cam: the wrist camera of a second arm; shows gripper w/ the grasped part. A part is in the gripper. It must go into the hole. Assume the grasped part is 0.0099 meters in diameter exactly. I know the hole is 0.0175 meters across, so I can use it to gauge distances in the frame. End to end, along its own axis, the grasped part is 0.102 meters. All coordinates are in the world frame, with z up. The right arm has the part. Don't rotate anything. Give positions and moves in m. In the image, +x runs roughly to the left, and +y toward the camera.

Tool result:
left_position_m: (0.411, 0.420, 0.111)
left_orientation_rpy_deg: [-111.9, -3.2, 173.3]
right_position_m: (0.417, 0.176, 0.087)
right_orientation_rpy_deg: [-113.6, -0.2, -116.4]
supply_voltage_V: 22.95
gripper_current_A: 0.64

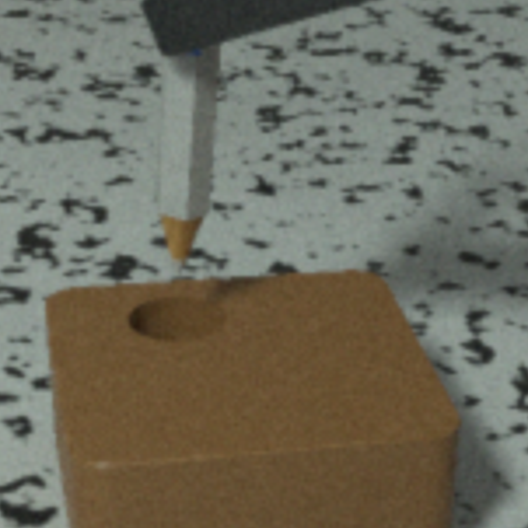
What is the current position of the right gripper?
(0.417, 0.176, 0.087)
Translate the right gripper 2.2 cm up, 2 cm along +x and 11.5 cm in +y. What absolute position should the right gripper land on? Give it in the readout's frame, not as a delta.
(0.437, 0.291, 0.109)
